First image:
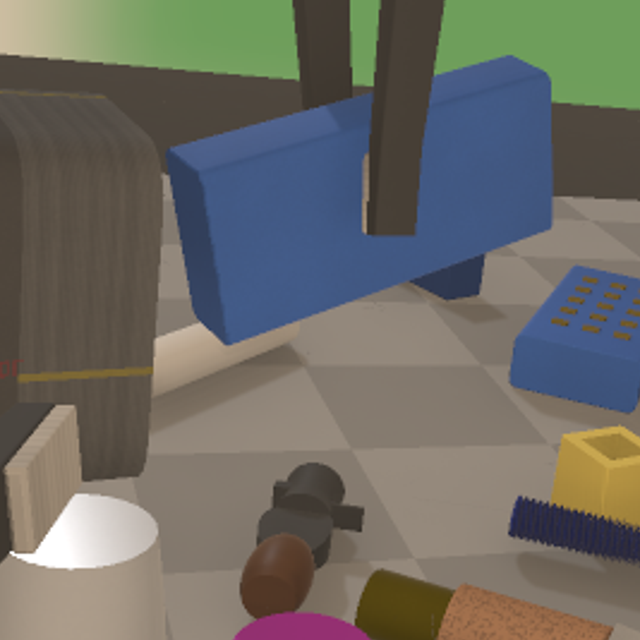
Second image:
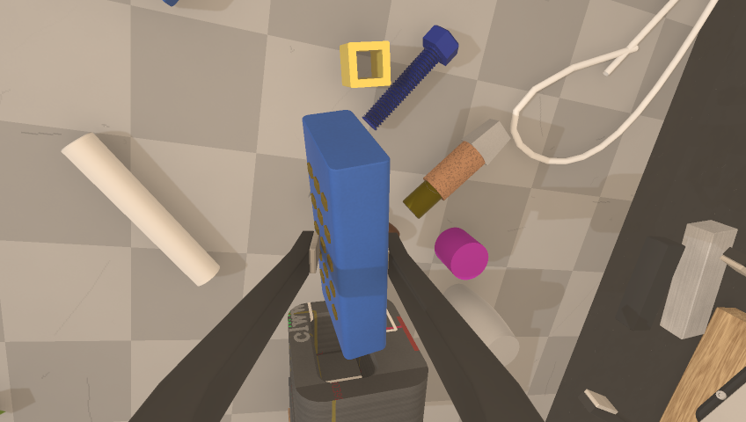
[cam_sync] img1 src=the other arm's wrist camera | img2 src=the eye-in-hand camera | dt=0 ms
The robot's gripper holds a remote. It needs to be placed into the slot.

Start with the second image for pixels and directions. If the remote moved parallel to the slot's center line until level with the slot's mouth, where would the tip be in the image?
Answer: (351, 347)
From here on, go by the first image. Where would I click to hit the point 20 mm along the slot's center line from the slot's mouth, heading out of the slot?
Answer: (212, 266)
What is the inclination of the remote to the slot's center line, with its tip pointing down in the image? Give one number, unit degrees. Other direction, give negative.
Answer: 17
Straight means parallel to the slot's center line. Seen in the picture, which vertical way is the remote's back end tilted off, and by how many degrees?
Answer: Up, 17°
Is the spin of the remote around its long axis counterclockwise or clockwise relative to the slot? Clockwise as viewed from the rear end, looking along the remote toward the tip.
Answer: counterclockwise
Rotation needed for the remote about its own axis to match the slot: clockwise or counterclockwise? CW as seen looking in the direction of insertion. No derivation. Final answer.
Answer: clockwise
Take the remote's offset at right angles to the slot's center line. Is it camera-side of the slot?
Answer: Yes.
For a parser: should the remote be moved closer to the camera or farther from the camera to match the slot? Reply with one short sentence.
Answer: It should be moved farther from the camera.
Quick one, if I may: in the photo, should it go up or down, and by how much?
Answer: Down, 3.3 mm
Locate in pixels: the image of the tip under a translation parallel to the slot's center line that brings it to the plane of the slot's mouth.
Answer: (115, 250)
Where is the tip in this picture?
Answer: (196, 249)
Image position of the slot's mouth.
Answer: (109, 268)
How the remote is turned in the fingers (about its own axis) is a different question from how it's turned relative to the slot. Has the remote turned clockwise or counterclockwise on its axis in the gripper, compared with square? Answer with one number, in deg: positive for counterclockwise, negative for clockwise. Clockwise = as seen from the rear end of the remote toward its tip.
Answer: 18
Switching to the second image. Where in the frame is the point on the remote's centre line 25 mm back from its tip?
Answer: (349, 272)
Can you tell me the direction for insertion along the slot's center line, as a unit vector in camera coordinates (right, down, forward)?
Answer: [-0.04, 0.94, 0.33]
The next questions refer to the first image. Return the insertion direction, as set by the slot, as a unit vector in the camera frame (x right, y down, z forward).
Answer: [-0.84, 0.05, -0.54]
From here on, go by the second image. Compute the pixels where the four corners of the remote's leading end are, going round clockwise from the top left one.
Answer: (321, 288), (357, 279), (387, 348), (345, 361)
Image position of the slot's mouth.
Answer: (340, 341)
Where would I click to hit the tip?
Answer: (351, 316)
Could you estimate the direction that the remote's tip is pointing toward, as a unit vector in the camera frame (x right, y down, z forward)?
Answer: [0.01, 0.81, 0.59]
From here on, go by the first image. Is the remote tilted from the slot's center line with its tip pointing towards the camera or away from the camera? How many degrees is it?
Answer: 1° towards
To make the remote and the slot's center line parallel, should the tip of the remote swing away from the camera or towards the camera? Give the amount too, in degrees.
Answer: 1° away
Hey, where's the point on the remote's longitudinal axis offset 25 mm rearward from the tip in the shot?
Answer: (311, 213)
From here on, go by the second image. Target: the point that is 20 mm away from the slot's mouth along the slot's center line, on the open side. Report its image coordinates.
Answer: (340, 301)
